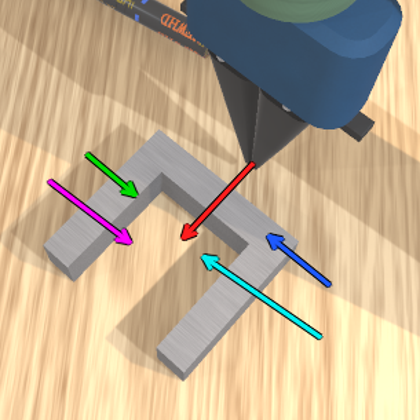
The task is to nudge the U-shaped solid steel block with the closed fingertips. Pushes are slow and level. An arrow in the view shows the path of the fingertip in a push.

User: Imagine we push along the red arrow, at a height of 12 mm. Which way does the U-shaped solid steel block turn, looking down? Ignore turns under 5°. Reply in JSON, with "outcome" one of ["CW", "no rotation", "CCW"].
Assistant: {"outcome": "no rotation"}
